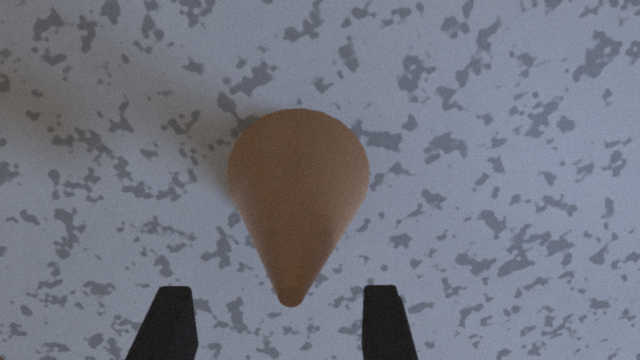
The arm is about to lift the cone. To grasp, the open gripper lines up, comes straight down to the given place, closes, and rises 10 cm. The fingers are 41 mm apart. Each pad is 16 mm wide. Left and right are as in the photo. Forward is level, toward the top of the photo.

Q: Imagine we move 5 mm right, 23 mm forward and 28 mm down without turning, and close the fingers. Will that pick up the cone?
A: No.

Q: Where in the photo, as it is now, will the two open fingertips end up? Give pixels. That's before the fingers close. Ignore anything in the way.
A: [225, 183] and [372, 182]
